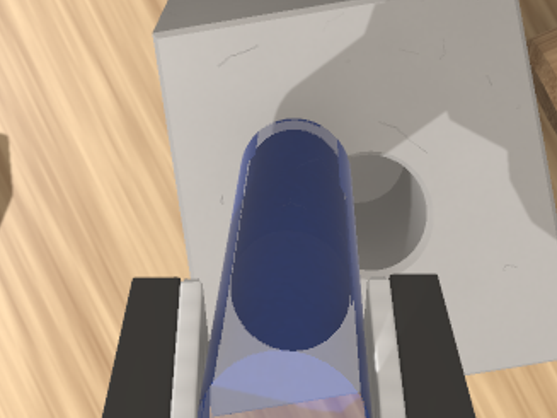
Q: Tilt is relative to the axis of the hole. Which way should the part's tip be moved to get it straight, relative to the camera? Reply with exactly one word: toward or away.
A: away
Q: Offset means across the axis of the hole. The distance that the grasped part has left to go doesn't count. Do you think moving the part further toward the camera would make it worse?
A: Yes
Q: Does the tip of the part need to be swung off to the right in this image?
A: No.
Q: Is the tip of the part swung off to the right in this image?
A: Yes.
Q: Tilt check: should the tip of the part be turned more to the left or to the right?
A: left
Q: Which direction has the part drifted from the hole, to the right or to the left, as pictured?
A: It has drifted to the left.
